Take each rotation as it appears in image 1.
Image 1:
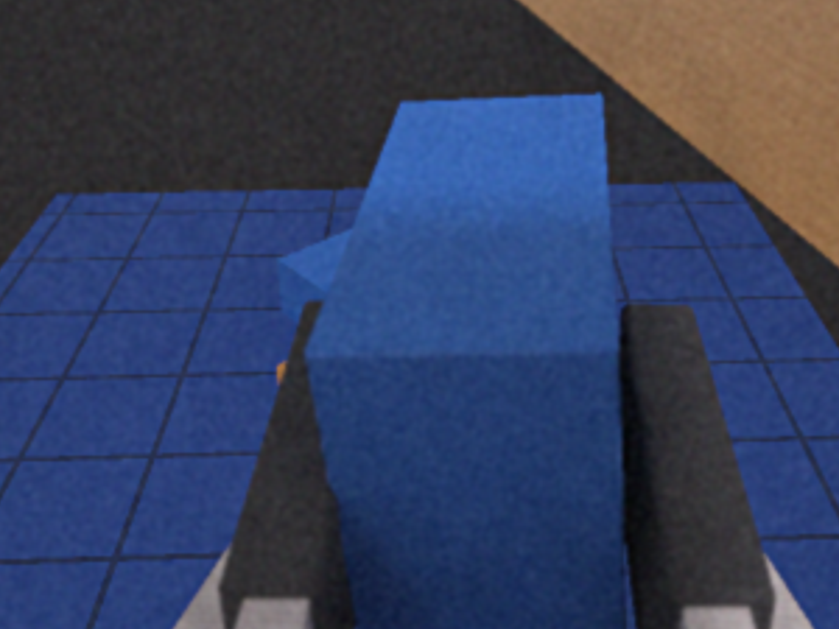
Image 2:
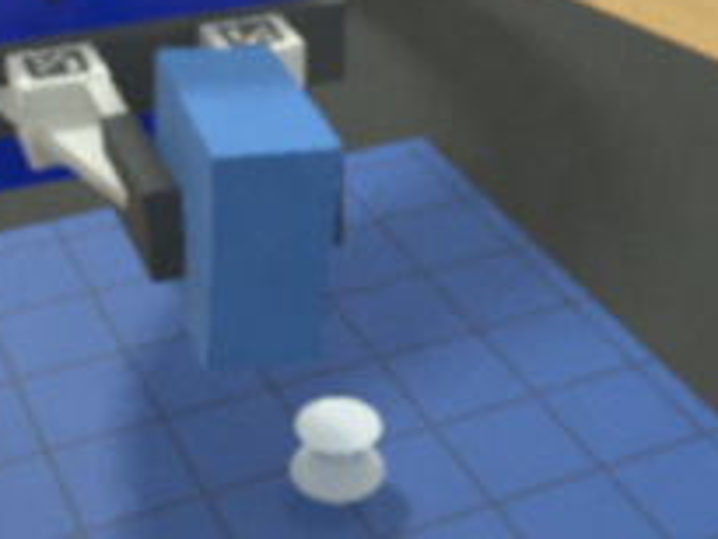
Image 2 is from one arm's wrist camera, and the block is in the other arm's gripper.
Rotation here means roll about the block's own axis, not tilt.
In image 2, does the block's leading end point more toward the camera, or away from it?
Toward
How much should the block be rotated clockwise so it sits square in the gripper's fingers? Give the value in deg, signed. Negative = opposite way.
5
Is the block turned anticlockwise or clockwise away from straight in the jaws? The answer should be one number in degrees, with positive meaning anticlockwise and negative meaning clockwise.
5
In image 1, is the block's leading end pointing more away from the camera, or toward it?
Away
